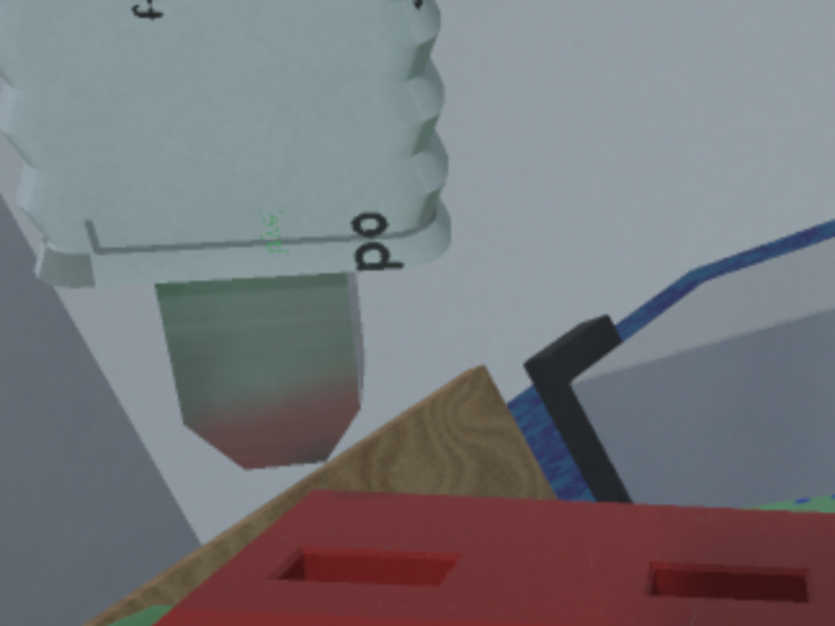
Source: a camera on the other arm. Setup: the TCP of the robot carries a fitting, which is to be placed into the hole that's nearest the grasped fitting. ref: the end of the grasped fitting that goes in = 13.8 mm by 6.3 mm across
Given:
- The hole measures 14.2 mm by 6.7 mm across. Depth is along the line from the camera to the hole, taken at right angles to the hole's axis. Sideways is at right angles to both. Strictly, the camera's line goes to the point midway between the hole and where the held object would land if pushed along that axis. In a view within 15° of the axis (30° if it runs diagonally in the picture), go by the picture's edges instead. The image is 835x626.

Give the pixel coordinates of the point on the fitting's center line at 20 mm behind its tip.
(260, 268)
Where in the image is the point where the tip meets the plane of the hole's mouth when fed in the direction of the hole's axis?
(282, 568)
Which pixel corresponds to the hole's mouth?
(368, 565)
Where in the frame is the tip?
(287, 454)
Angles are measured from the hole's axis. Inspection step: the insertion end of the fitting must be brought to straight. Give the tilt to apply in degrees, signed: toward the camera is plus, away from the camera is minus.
27°
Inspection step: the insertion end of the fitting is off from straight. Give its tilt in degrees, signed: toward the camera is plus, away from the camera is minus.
-27°
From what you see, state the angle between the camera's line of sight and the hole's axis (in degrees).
69
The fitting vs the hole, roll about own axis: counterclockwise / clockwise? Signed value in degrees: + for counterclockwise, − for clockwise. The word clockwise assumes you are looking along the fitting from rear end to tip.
15
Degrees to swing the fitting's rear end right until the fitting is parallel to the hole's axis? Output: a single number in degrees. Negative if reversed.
7
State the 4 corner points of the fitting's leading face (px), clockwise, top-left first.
(250, 445), (329, 438), (325, 462), (244, 470)
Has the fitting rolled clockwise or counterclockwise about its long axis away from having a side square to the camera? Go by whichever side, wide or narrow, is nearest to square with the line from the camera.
clockwise
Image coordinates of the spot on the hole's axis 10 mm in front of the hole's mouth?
(373, 456)
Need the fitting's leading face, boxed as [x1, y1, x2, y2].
[244, 438, 329, 470]
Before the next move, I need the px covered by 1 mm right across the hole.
11.7
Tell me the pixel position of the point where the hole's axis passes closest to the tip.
(373, 452)
